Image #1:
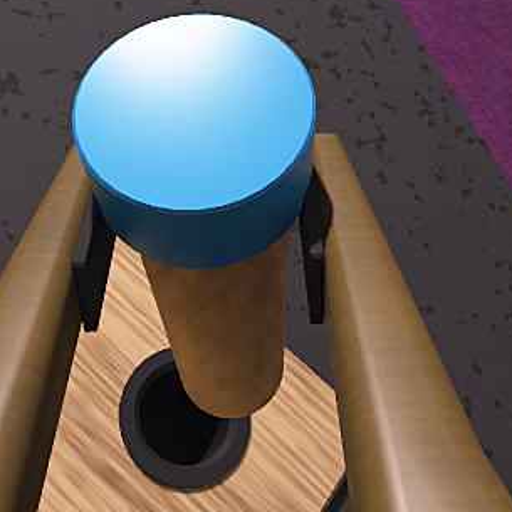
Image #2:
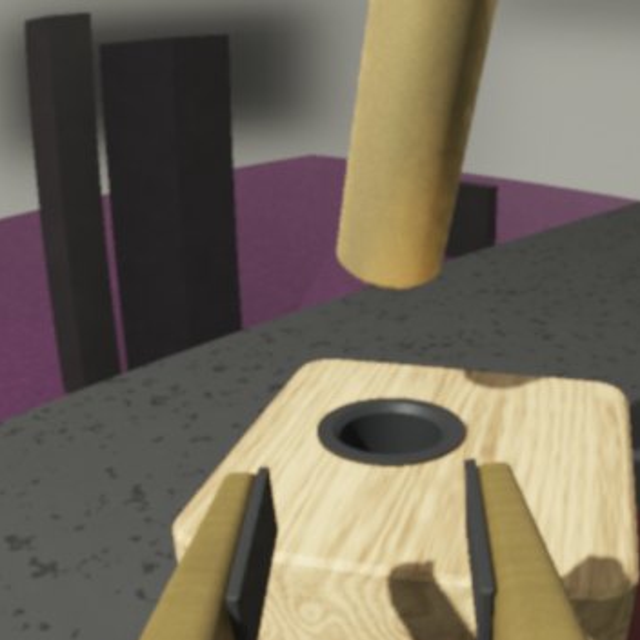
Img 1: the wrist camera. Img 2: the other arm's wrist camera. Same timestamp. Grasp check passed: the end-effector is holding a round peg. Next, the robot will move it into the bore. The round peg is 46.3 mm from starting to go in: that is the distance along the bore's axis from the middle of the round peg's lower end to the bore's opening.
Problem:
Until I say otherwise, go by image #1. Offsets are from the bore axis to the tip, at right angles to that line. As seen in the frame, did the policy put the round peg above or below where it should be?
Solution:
Above
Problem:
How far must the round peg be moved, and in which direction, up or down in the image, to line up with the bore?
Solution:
0.9 mm down
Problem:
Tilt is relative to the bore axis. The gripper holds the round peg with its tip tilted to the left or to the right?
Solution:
The tip is tilted to the right.
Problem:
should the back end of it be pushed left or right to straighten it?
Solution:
right
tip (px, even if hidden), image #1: x=232, y=366
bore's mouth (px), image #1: x=186, y=413
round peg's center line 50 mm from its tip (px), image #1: x=221, y=291
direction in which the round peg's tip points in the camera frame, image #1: [0.04, 0.57, 0.82]
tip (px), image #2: x=388, y=262
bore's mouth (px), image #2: x=391, y=427
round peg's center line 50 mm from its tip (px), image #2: x=419, y=79
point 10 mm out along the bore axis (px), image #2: x=391, y=393
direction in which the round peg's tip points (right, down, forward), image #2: [-0.15, 0.70, 0.70]
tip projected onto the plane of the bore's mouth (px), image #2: x=388, y=428
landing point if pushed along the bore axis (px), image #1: x=185, y=410
